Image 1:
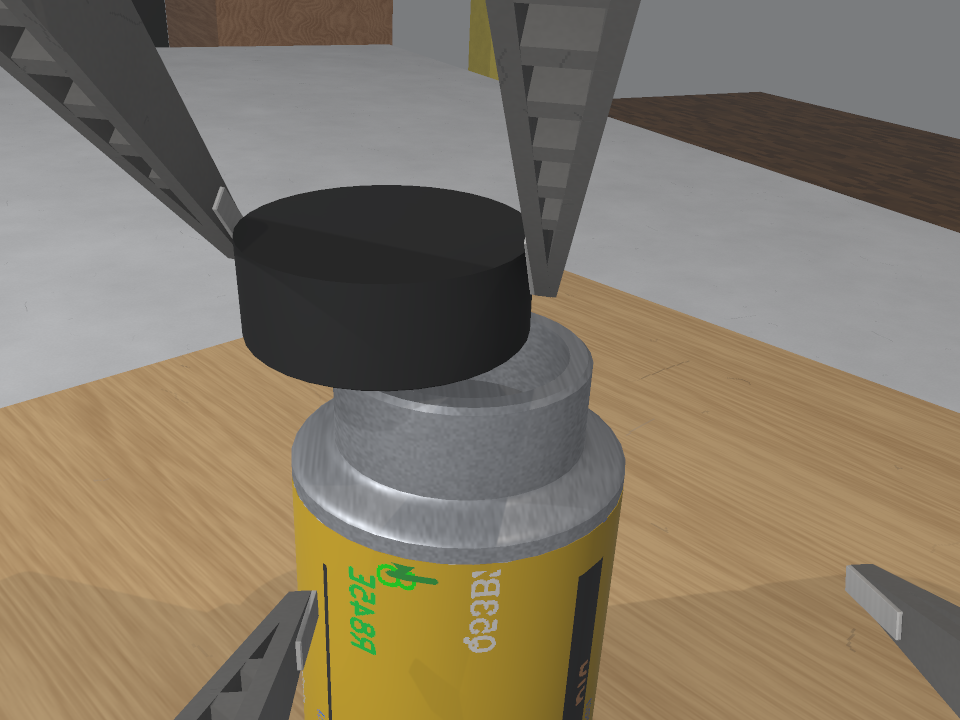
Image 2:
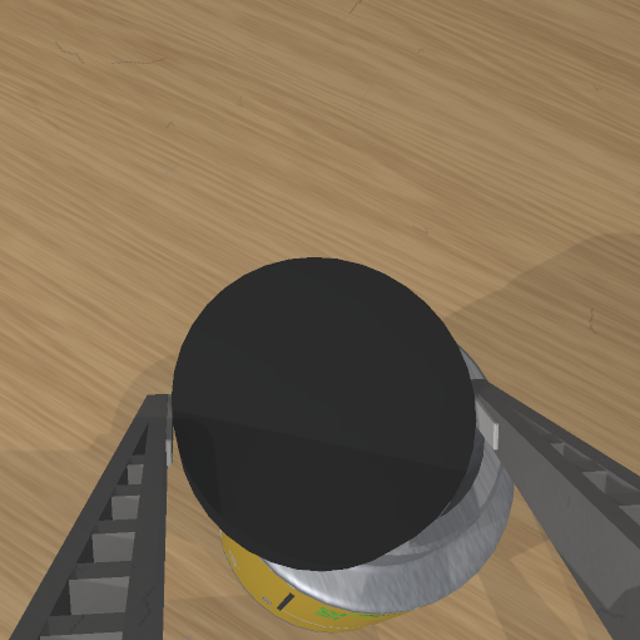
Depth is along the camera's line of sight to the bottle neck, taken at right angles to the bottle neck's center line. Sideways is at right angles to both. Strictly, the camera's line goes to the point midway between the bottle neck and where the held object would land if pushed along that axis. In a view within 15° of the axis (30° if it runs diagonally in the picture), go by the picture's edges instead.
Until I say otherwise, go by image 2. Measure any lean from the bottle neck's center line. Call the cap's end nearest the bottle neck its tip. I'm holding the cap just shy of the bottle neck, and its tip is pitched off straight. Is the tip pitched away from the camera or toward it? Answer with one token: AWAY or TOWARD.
AWAY
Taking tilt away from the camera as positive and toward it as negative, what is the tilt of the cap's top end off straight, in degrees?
-2°
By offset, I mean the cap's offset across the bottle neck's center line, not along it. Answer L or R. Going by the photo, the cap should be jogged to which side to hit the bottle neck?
R
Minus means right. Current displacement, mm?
11.0 mm
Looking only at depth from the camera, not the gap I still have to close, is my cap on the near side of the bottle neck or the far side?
It's on the near side.
